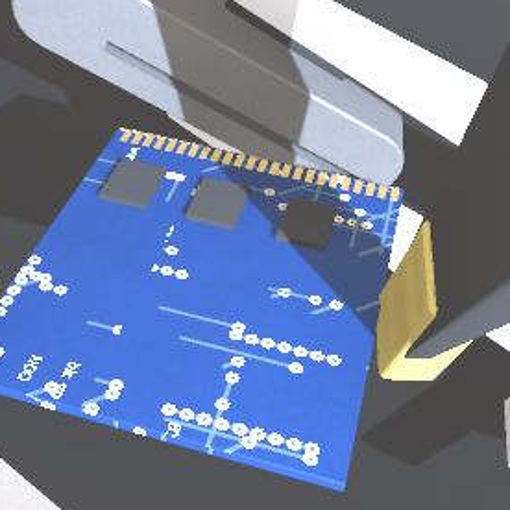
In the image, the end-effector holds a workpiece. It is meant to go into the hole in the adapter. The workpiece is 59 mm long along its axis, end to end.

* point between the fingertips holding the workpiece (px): [186, 330]
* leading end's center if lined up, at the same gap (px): [236, 133]
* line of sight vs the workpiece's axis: 35 deg
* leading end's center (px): [257, 160]
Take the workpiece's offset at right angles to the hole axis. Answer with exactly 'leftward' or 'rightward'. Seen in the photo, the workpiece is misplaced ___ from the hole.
rightward
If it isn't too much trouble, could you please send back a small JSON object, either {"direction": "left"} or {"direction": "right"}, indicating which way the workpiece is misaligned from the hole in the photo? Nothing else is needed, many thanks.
{"direction": "right"}
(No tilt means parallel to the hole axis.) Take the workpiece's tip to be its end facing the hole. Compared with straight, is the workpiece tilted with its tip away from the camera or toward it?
It's tilted with its tip away from the camera.
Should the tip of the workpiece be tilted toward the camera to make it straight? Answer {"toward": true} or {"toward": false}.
{"toward": true}
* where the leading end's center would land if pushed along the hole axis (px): [259, 145]
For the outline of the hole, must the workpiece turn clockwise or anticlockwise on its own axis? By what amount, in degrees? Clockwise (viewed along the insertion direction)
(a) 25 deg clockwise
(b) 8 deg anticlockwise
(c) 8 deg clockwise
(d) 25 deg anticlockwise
a
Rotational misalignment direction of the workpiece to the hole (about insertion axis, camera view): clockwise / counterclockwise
counterclockwise
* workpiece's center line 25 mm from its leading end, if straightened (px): [240, 265]
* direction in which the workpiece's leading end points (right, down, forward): [0.29, -0.67, 0.69]
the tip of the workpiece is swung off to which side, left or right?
right
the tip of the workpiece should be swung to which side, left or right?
left
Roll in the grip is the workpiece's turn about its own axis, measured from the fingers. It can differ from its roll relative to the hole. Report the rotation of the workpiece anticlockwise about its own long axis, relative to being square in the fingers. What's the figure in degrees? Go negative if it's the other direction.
-1
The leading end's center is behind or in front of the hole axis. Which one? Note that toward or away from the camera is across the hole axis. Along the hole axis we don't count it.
behind
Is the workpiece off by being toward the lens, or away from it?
Away from the lens, 5 mm.
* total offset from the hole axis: 6 mm
